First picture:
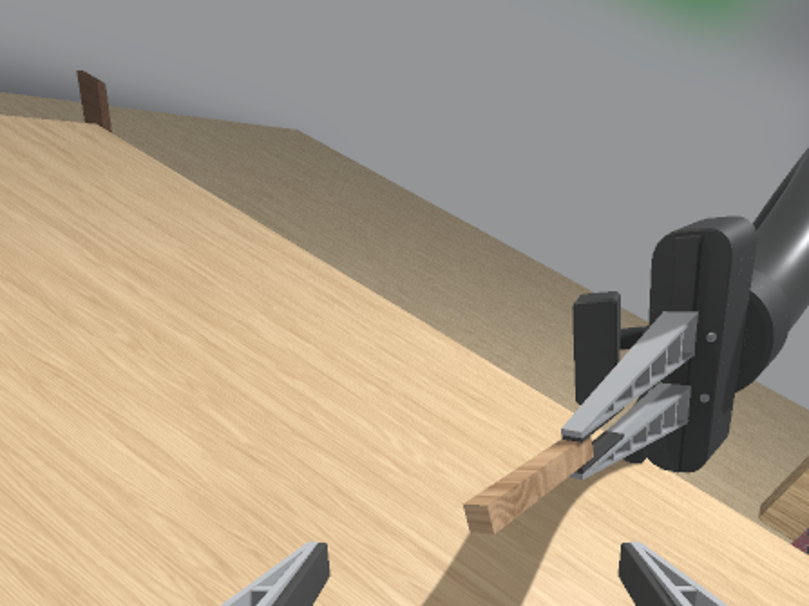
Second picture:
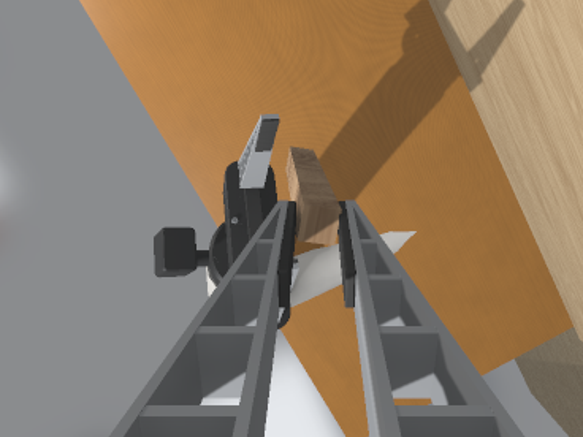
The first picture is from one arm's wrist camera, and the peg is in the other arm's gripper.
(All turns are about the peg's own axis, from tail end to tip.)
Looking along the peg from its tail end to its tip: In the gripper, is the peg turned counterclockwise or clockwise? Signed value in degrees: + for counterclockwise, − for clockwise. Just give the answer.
-10
